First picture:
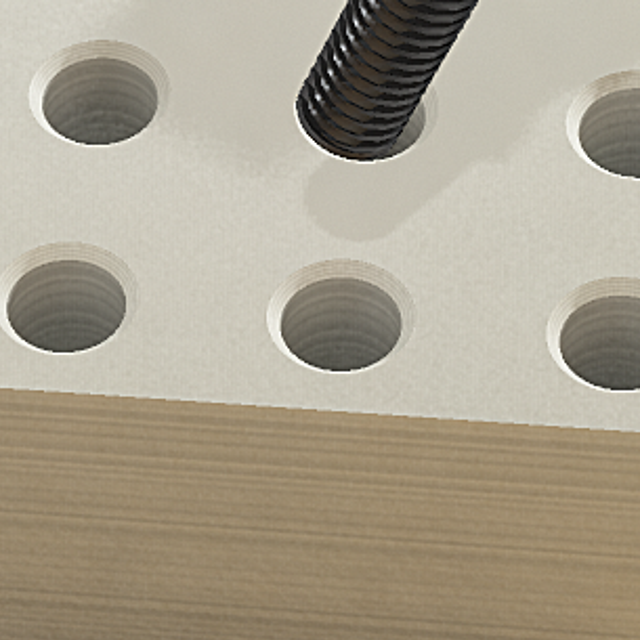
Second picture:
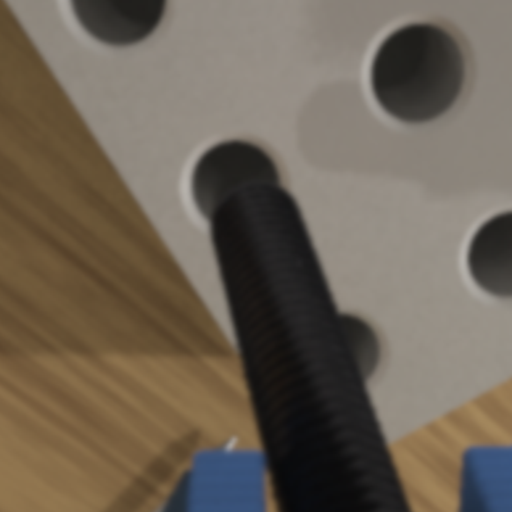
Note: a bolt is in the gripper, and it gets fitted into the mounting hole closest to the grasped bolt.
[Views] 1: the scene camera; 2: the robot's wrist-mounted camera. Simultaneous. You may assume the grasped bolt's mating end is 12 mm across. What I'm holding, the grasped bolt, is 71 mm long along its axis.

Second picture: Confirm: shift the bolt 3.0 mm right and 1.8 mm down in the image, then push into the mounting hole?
No. That move goes the wrong way. Swing the bolt's rear end 9 degrees left and 17 degrees up in the image, pivoting on its tip. Shift the bolt 3.0 mm left and 1.8 mm down in the image. Then guide it straight in.
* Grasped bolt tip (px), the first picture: x=346, y=118
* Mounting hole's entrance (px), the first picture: x=341, y=315
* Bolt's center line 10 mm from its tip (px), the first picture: x=379, y=60
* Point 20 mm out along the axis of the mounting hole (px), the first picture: x=342, y=196
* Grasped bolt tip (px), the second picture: x=255, y=221
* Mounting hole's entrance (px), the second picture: x=235, y=188
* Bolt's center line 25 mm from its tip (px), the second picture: x=291, y=340
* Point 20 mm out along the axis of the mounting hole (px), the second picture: x=232, y=220
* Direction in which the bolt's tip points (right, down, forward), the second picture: [-0.18, -0.68, 0.71]
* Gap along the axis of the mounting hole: 28.6 mm
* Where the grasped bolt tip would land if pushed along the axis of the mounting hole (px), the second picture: x=255, y=176
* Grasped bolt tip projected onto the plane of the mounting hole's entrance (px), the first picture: x=343, y=291
